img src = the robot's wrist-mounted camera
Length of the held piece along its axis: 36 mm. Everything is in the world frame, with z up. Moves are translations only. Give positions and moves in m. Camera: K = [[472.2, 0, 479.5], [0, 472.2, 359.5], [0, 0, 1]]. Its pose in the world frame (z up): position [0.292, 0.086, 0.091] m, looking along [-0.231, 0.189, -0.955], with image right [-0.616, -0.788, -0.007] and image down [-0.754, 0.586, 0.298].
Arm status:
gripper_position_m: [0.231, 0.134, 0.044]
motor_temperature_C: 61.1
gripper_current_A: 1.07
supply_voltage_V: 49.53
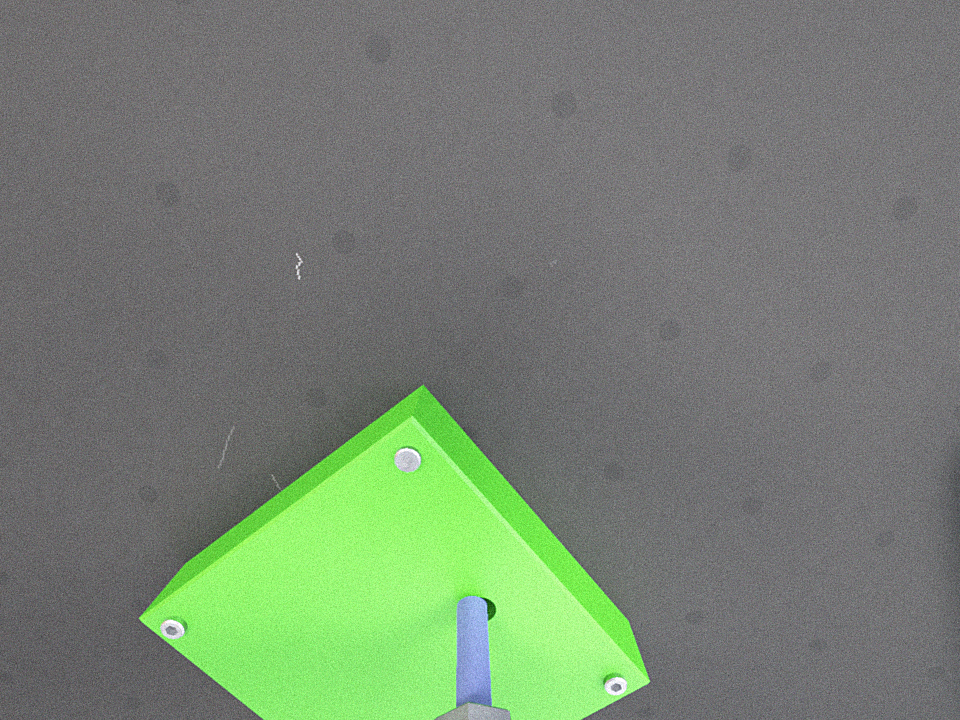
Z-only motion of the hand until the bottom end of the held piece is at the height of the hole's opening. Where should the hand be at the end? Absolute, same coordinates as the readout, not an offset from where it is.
[0.231, 0.134, 0.043]
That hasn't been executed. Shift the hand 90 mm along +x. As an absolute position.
[0.321, 0.134, 0.044]
